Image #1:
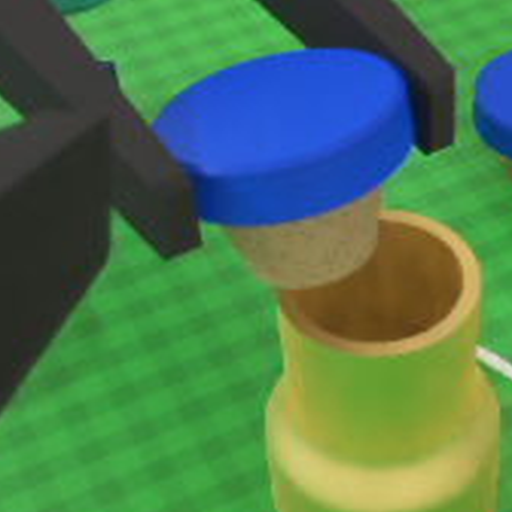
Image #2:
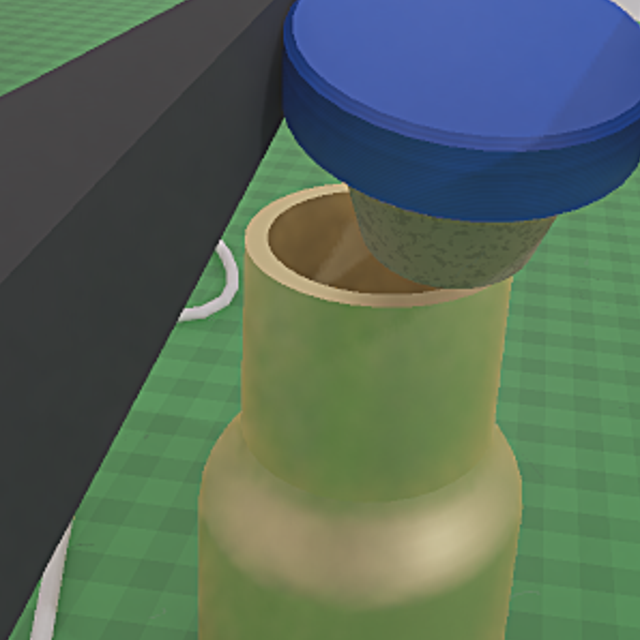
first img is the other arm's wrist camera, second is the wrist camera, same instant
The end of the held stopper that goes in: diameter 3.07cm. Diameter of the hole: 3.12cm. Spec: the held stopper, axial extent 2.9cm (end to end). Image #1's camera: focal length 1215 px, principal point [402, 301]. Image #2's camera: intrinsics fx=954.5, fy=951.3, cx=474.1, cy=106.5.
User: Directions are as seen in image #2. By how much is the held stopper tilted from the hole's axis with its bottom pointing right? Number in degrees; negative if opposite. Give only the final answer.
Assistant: -1

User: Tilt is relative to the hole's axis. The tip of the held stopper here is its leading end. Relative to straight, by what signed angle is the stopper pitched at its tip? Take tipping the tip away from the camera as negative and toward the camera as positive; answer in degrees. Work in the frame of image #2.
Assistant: -15°

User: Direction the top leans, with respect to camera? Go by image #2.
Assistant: Toward the camera.

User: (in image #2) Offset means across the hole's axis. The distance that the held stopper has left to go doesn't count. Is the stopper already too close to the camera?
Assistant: Yes
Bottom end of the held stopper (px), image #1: [312, 250]
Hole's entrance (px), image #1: [377, 278]
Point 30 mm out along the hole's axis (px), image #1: [372, 148]
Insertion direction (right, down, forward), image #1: [0.01, 0.69, 0.72]
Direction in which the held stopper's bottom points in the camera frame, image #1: [0.17, 0.81, 0.57]
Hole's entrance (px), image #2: [382, 236]
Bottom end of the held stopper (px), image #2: [448, 226]
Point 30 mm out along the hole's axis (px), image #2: [397, 27]
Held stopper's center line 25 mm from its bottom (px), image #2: [472, 62]
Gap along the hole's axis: 6.0 mm
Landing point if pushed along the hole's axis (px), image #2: [444, 266]
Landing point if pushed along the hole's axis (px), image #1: [314, 274]
